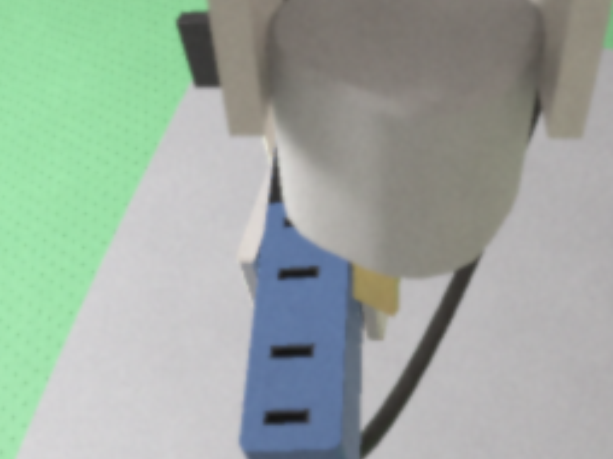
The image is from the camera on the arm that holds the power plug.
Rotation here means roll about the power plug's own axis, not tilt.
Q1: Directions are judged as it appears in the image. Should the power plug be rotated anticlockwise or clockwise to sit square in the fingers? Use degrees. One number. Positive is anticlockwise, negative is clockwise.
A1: 30

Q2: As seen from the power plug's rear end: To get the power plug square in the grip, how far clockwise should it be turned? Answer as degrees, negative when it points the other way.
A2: -30

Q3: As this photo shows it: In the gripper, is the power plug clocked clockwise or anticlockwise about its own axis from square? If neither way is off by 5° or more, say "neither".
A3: Clockwise

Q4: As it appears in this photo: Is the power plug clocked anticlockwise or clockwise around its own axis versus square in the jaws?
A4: Clockwise
